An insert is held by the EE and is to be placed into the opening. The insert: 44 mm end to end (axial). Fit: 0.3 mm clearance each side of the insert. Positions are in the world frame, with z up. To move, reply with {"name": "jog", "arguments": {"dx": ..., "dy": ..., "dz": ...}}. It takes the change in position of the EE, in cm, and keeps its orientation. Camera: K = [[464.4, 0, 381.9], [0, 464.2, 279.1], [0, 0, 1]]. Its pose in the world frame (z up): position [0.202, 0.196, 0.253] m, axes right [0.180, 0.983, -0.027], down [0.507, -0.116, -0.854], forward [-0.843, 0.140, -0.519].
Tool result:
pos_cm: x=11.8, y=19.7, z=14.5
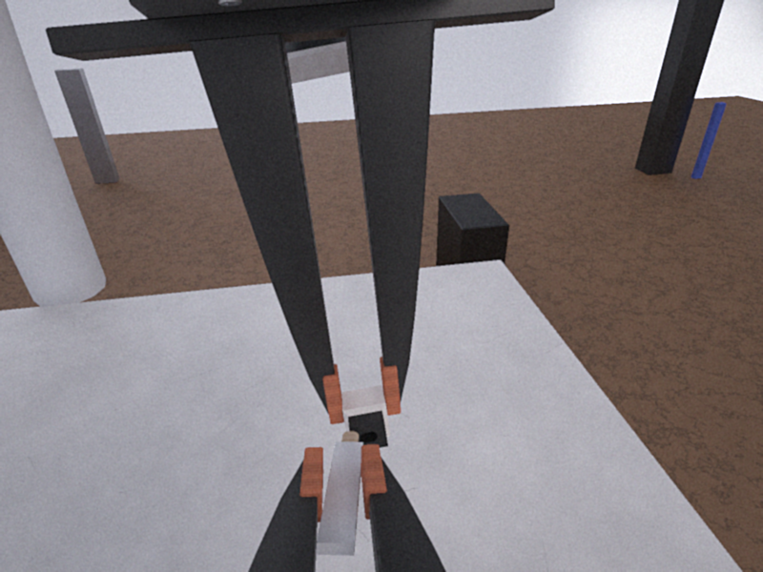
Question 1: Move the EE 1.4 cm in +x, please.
{"name": "jog", "arguments": {"dx": 1.4, "dy": 0.0, "dz": 0.0}}

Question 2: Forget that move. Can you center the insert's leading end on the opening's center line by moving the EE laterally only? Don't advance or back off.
{"name": "jog", "arguments": {"dx": 0.1, "dy": 0.6, "dz": -0.2}}
